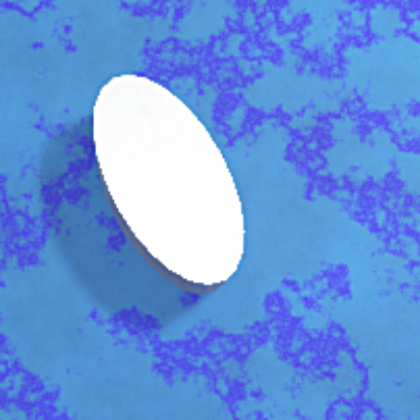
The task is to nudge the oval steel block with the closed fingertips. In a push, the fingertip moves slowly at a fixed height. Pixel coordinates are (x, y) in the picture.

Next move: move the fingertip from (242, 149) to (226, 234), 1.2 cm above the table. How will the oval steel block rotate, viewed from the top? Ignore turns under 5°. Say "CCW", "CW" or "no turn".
CW
